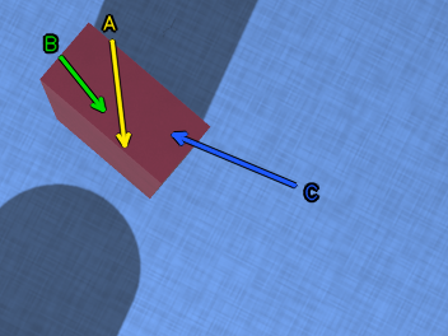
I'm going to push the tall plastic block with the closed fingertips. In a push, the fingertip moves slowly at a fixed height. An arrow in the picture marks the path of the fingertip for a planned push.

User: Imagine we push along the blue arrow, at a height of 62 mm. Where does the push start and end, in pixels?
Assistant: From [294, 185] to [174, 134]

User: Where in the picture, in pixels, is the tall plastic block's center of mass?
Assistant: [123, 122]

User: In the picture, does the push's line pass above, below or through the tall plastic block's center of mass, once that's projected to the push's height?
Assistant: Through it

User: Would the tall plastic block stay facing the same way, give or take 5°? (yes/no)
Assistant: yes
